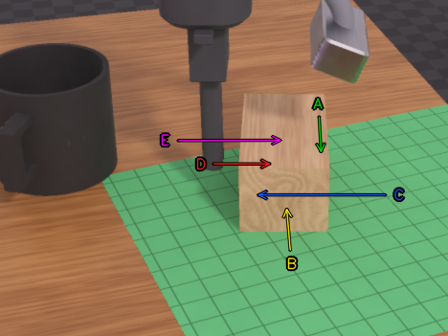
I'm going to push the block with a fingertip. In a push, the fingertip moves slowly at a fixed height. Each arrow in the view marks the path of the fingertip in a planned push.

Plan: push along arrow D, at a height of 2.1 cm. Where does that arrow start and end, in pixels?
From [213, 163] to [269, 163]

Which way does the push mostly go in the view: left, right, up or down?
right

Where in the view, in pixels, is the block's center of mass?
[284, 159]

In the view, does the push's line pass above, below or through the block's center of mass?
Through it

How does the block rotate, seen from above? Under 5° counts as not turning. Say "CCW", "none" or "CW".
none
